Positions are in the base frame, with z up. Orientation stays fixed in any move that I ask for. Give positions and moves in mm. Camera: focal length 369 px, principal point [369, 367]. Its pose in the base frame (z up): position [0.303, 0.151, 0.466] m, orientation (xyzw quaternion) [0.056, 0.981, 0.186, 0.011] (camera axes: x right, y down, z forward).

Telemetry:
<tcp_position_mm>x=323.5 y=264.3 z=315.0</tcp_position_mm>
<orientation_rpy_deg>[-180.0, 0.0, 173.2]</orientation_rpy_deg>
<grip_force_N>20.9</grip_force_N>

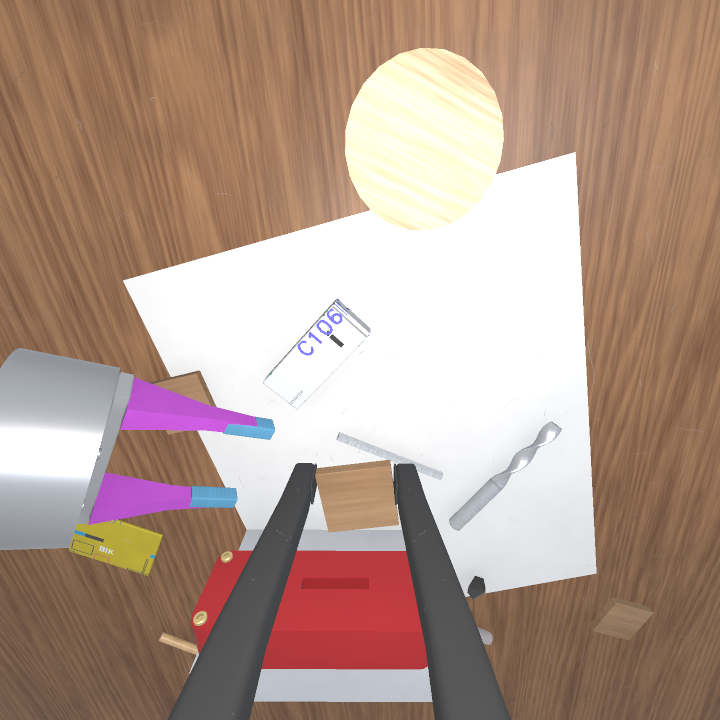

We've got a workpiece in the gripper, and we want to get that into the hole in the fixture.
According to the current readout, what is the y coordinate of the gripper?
264.3
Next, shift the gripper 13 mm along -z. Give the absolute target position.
x=323.5 y=264.3 z=302.0
